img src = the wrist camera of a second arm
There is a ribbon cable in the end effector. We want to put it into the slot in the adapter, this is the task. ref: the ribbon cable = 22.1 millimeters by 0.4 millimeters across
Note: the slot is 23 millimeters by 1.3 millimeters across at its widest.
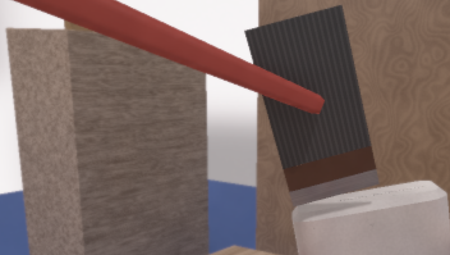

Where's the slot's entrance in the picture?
[380, 193]
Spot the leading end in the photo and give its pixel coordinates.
[336, 195]
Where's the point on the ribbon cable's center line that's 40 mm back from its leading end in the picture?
[295, 28]
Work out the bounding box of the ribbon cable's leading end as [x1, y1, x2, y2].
[295, 184, 377, 206]
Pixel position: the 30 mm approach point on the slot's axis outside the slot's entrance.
[364, 77]
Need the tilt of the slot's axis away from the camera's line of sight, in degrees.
78°
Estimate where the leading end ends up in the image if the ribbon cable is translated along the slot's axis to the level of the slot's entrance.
[338, 209]
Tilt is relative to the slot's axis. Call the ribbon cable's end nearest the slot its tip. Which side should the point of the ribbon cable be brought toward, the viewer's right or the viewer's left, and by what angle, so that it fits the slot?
The viewer's left, 4°
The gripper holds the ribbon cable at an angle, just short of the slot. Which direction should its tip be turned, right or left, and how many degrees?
Left, 4 degrees
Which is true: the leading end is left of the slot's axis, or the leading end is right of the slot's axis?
Left
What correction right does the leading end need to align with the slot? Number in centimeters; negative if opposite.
+1.1
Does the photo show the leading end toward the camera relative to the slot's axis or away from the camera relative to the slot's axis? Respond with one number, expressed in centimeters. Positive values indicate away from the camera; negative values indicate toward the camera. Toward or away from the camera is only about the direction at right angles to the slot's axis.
-1.2
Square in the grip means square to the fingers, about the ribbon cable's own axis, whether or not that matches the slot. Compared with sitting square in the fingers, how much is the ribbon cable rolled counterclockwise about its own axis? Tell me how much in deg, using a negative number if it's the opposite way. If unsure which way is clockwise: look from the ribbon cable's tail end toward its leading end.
0
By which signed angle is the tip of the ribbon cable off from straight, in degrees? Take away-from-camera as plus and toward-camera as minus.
+9°
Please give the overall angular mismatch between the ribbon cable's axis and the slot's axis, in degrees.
10°
